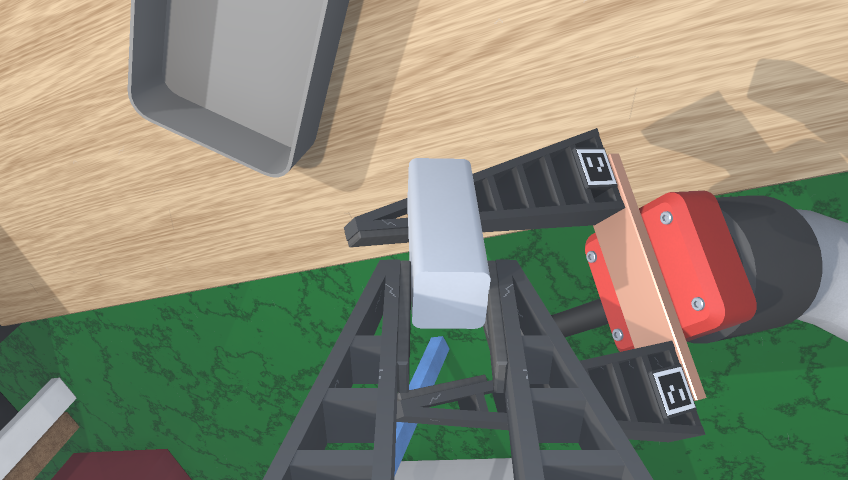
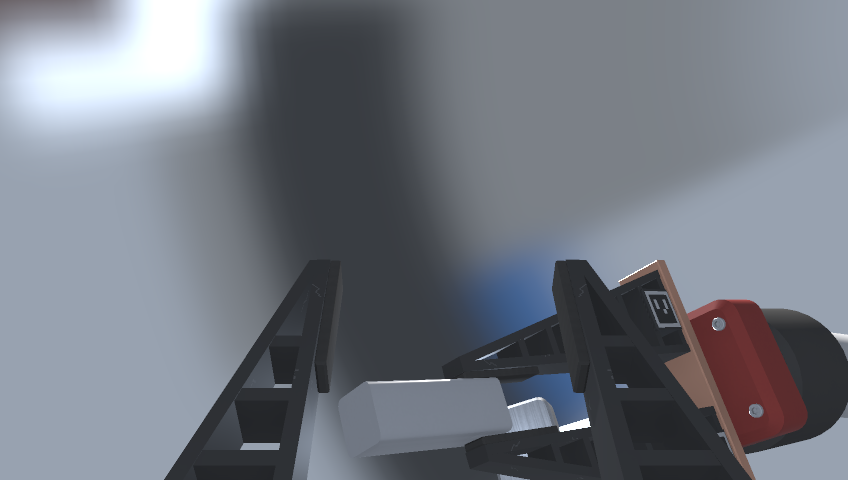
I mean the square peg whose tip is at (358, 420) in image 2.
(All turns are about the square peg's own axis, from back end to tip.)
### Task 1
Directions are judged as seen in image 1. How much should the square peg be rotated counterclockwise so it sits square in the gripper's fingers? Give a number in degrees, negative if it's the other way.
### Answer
3
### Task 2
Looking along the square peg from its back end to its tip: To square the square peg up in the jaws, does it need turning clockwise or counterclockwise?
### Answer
Counterclockwise
